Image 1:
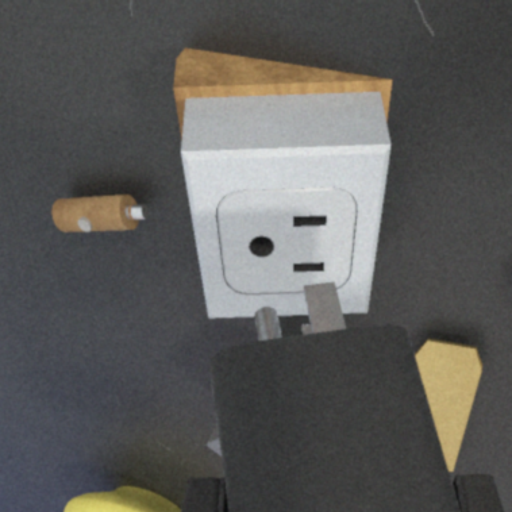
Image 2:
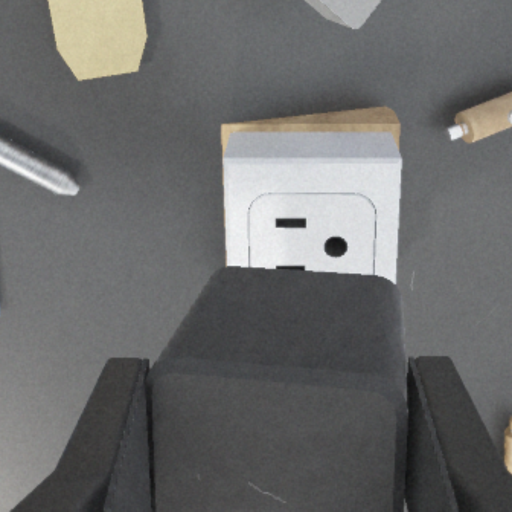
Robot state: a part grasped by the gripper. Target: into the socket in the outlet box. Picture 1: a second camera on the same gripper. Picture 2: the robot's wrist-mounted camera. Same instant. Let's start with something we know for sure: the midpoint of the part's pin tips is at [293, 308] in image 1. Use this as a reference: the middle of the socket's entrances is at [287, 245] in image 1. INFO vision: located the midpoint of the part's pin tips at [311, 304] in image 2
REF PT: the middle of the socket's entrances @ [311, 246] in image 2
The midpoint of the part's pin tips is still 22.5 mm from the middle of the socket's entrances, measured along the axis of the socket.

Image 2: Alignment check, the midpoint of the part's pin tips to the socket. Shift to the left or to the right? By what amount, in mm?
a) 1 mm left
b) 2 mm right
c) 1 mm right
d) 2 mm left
c
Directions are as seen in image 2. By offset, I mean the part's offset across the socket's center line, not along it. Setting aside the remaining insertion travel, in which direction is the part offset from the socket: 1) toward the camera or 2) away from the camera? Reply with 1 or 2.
2
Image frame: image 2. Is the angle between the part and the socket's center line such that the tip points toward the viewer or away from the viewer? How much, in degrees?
away, 8°
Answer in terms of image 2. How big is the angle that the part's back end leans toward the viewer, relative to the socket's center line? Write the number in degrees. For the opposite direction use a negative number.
8
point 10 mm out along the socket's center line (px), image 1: [288, 276]
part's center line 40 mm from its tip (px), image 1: [329, 482]
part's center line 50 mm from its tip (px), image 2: [276, 445]
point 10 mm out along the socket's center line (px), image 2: [312, 266]
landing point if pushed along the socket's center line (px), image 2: [309, 255]
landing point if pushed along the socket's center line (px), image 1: [289, 237]
